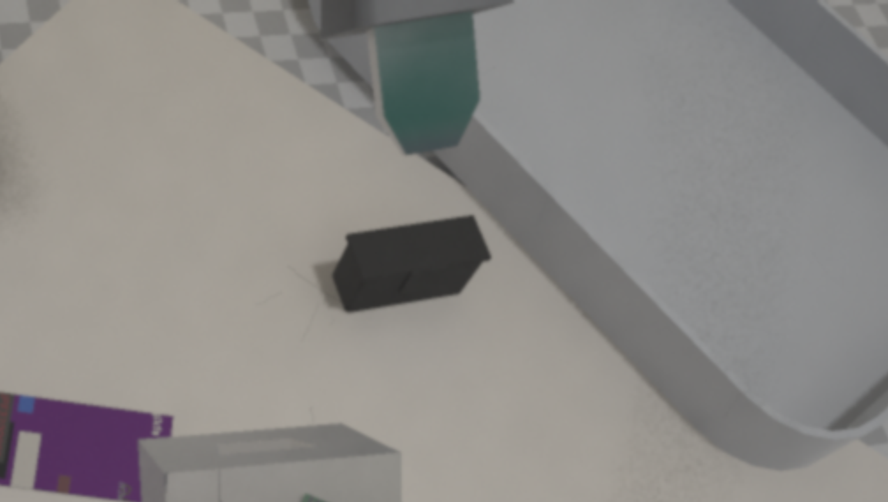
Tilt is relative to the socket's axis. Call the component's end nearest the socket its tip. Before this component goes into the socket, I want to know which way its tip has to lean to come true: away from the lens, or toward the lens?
Toward the lens

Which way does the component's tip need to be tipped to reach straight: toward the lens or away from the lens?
Toward the lens, by 7°.

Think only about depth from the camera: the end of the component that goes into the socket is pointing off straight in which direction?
Away from the camera

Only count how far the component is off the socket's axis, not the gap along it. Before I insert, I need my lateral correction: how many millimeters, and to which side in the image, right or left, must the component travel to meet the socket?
16.2 mm, left

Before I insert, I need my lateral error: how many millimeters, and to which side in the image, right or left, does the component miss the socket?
16.2 mm, right

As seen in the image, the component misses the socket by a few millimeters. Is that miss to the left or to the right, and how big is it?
To the right, 16.2 mm

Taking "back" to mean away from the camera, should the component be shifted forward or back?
back

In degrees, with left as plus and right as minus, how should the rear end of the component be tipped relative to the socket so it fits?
-6°
